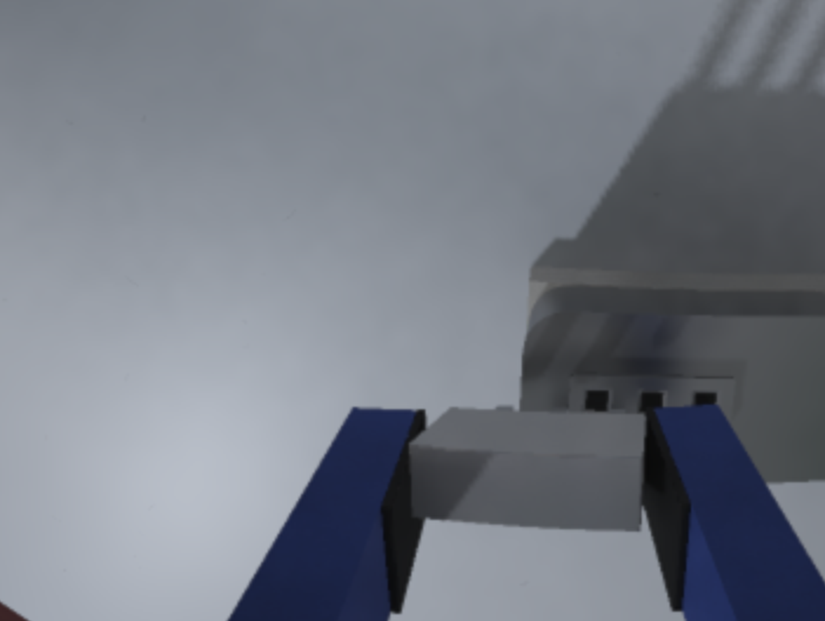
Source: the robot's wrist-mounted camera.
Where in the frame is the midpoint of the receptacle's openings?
[651, 403]
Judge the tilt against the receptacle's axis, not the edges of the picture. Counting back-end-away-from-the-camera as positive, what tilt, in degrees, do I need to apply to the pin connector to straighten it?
6.8 degrees
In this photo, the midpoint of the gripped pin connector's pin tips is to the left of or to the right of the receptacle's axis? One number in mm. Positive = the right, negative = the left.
-20
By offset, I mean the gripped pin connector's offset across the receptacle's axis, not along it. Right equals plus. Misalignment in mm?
-20 mm
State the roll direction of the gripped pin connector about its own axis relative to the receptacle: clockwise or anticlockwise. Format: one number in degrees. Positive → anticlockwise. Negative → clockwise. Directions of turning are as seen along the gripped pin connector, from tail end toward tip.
+3.3
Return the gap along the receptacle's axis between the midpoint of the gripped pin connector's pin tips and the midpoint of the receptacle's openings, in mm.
3
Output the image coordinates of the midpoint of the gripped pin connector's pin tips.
[560, 415]
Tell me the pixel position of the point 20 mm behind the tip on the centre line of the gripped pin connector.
[547, 441]
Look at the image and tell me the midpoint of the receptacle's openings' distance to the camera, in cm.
17.6 cm
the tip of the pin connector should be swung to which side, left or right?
left
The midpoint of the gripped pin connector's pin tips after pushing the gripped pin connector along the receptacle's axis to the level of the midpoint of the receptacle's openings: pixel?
[560, 411]
